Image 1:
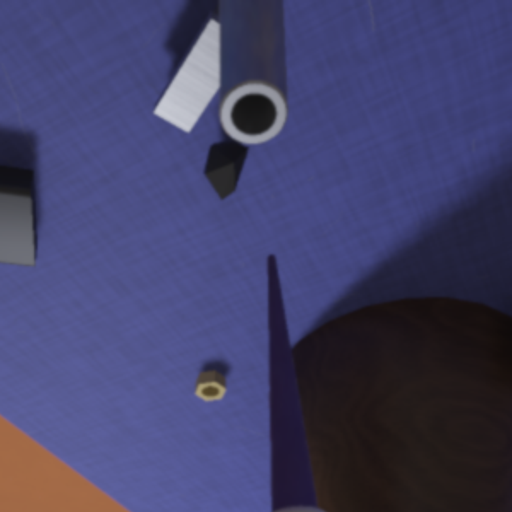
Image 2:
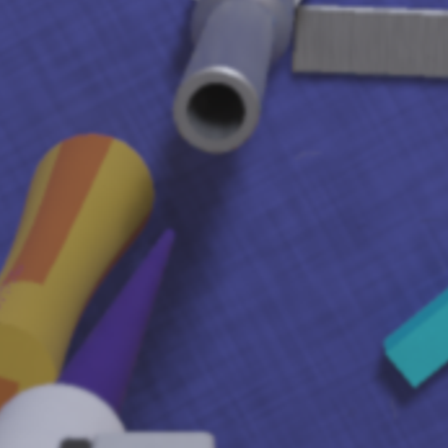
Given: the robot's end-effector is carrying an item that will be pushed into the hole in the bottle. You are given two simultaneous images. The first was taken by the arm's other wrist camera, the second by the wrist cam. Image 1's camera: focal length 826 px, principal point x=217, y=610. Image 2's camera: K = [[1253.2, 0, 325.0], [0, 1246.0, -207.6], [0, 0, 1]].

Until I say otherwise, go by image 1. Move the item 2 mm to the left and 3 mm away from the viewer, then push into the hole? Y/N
No. Swing the item's rear end 3° to the left and 3° toward the viewer, pivoting on its leading end. Then make that move, and slide it straight in.
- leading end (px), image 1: x=271, y=257
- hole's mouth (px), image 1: x=253, y=114
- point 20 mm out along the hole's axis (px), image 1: x=255, y=203
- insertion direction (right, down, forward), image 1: [0.00, -0.93, 0.37]
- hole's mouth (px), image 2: x=216, y=111
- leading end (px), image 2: x=169, y=235
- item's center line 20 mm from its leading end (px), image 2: x=129, y=313
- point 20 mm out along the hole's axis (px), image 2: x=201, y=160
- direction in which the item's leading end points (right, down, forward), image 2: [0.05, 0.00, 1.00]
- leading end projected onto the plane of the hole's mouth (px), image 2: x=201, y=134
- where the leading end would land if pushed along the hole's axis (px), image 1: x=266, y=97
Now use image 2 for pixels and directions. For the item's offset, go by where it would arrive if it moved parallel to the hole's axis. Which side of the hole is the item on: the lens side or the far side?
the far side
